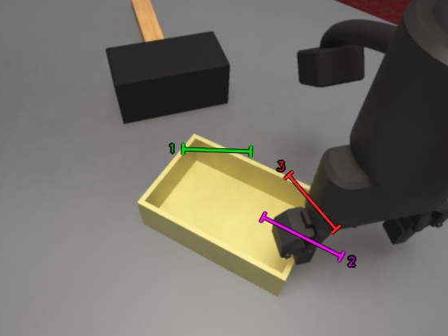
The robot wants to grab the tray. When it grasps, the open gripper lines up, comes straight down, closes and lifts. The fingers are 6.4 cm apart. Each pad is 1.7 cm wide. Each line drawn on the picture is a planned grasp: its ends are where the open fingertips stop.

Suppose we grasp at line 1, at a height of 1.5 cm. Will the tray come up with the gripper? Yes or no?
No
